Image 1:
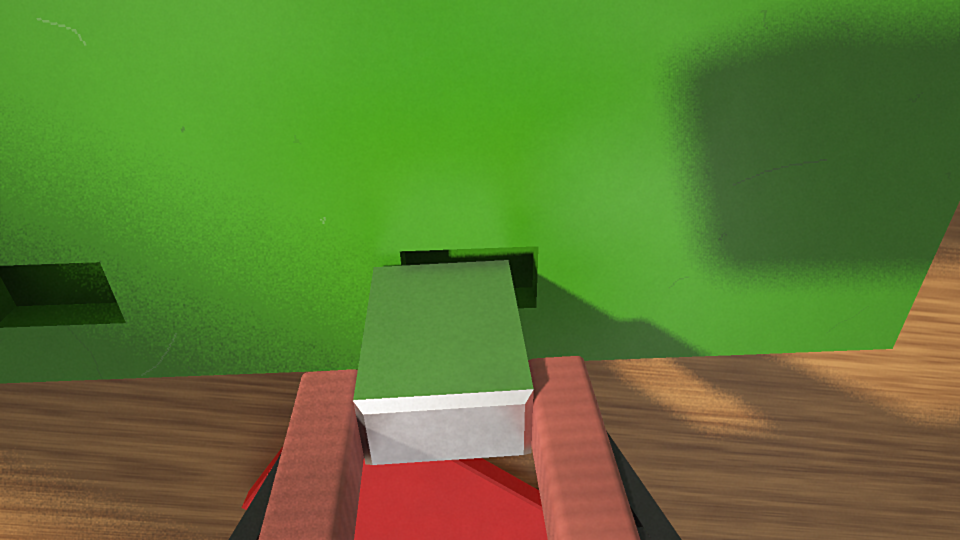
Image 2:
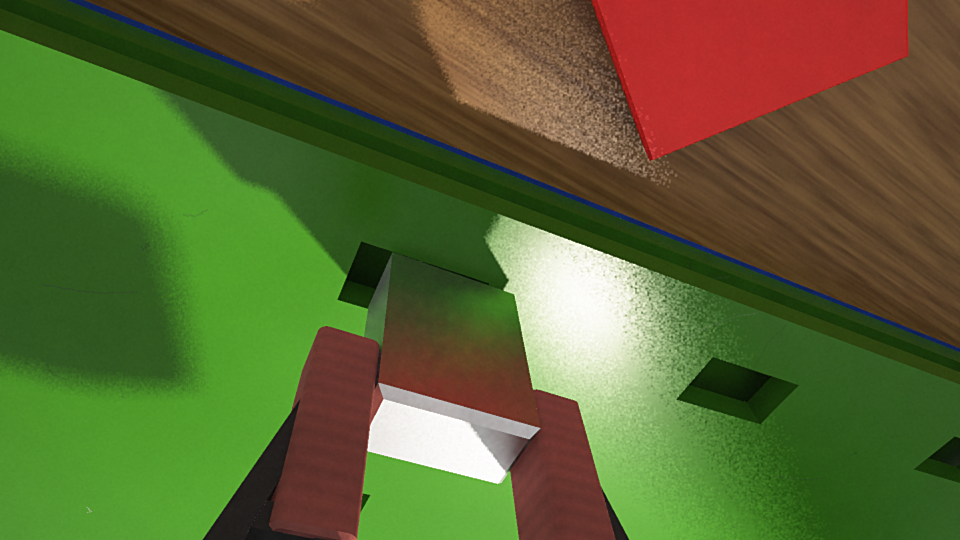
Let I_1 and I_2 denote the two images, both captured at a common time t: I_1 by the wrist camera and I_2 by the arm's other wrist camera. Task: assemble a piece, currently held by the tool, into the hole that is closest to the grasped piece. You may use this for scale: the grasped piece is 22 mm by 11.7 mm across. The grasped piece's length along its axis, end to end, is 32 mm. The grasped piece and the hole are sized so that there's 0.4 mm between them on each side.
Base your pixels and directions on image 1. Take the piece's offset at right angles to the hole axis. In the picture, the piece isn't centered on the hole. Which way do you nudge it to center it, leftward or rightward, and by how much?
Rightward, 5 mm
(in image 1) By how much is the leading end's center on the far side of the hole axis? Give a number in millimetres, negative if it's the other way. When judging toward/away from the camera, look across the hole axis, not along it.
1
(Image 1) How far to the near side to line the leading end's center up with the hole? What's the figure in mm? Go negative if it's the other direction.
1
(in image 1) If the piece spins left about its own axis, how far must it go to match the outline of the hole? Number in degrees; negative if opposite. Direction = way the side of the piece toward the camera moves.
0
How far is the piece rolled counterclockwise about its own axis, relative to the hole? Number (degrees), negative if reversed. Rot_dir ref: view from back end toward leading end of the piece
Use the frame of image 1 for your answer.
0
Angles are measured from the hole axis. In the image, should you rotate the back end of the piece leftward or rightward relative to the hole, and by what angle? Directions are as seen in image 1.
Leftward, 2°
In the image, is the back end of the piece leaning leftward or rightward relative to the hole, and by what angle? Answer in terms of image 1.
Rightward, 2°
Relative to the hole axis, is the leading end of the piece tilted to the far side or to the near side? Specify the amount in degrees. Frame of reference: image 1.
0 deg
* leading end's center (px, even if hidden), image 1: (443, 288)
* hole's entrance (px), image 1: (470, 280)
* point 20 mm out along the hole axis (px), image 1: (473, 358)
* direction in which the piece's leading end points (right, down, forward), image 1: [-0.06, -0.54, 0.84]
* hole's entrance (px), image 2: (413, 291)
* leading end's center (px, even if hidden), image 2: (441, 296)
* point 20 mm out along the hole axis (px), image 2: (413, 373)
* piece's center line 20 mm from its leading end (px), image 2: (443, 376)
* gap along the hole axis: 0 mm
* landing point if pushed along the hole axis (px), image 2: (441, 294)
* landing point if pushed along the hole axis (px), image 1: (443, 287)
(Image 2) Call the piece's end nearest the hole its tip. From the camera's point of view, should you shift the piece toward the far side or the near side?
The near side
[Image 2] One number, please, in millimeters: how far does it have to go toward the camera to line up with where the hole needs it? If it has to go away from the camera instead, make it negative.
+1 mm
